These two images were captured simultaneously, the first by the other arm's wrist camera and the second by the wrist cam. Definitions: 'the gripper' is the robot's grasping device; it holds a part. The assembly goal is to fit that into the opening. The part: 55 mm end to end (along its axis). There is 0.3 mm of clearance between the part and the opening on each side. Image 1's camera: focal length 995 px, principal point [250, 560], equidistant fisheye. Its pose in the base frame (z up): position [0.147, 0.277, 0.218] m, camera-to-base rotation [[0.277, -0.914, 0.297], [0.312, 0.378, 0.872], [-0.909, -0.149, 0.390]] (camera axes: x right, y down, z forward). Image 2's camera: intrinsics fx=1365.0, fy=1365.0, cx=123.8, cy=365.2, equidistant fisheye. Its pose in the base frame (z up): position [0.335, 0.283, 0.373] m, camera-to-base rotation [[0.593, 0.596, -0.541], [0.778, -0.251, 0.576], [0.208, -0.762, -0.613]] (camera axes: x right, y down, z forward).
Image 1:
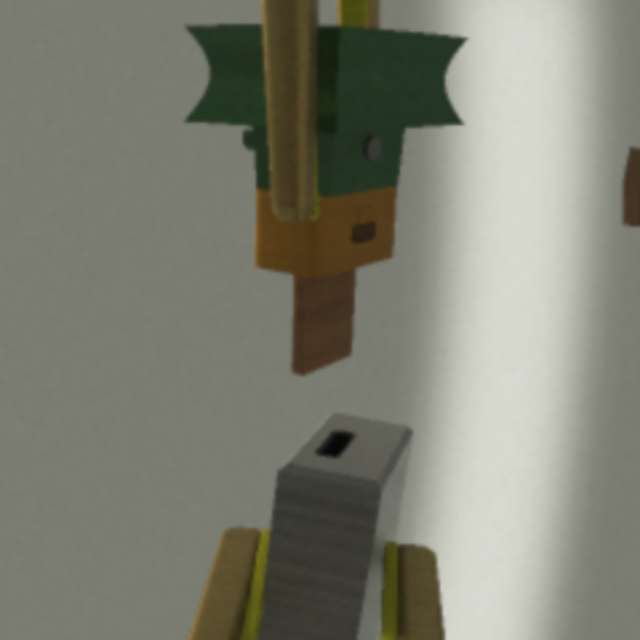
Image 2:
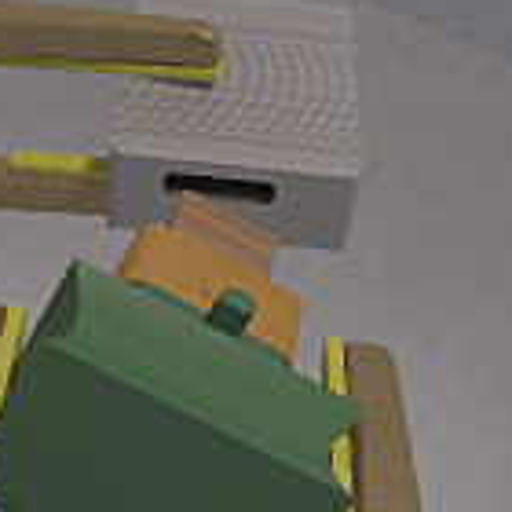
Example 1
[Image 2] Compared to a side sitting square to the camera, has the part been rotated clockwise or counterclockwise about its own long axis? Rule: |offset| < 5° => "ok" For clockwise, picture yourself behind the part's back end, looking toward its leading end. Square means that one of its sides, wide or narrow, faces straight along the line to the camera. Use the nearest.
Clockwise
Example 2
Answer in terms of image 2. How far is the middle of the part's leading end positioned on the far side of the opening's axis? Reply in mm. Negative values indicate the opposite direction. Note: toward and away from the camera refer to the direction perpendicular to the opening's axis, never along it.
-4.3
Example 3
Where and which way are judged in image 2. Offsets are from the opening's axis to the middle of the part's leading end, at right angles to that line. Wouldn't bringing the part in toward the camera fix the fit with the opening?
No
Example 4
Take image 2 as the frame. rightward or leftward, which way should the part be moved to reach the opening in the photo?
leftward
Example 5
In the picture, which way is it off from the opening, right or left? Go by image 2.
right
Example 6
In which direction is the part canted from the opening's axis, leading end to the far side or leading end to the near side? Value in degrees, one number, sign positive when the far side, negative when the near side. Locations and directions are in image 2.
4
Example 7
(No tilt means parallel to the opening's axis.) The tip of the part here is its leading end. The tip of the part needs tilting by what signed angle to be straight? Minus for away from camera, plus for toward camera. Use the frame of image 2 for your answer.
+4°
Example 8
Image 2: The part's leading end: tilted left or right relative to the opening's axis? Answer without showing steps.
Right
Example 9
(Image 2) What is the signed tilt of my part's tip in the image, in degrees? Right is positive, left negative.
7°
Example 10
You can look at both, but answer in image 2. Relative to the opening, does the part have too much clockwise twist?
Yes.
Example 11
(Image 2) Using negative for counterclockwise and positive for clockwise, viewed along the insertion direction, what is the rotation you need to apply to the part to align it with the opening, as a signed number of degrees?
-21°
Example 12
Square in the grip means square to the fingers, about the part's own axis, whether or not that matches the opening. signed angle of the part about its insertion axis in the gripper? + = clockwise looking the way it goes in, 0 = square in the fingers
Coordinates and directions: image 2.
+22°
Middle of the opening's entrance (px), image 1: [336, 443]
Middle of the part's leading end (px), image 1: [322, 363]
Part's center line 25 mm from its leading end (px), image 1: [328, 215]
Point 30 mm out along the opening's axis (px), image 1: [360, 265]
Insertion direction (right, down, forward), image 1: [-0.11, 0.91, 0.40]
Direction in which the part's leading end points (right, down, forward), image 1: [-0.01, 0.87, 0.50]
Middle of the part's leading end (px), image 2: [228, 219]
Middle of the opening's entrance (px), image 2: [219, 188]
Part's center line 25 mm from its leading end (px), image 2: [196, 328]
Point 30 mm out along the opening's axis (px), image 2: [209, 324]
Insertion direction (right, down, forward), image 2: [0.10, -0.70, 0.71]
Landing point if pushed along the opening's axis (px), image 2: [232, 166]
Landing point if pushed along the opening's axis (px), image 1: [312, 436]
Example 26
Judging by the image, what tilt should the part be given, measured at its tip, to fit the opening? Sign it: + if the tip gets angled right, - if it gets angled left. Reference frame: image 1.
-5°
